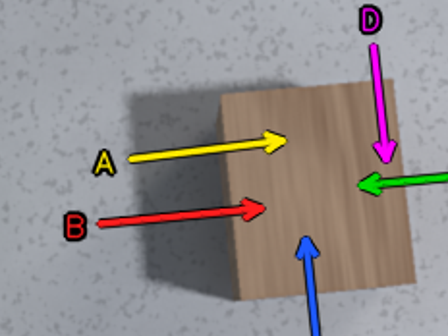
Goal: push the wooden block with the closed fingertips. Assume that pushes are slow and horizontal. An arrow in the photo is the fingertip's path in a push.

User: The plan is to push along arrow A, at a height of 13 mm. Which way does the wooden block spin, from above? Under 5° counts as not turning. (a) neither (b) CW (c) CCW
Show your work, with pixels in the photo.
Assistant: The push goes from [131, 159] to [282, 140].
In the photo, it goes mostly right.
The center of mass is at [307, 197]. Projected to the push's height, it's at [303, 201].
The push's line passes above the center of mass.
Pushing right, above the center of mass, turns it clockwise.
Answer: b
